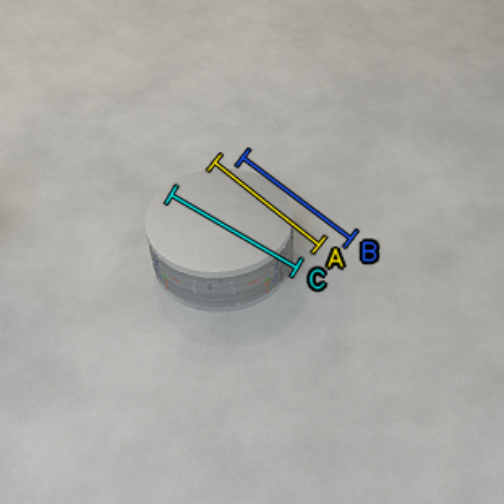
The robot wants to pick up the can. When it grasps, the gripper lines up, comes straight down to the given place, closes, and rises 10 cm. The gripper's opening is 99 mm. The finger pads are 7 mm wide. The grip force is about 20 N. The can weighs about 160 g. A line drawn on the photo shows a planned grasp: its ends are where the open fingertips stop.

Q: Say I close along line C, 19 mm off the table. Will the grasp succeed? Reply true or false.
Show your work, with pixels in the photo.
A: Open fingertips: (171, 195) and (296, 267)
Way in: clear.
The fingers overlap it by 16 mm from their tips.
Width at the pads: 83 mm
Once gripped, the pads press on it about 5° from head-on.
Weight: about 160 g
Center of mass: (221, 238), 8 mm horizontally from the middle of where it's gripped
The pads can hold that.
Answer: true
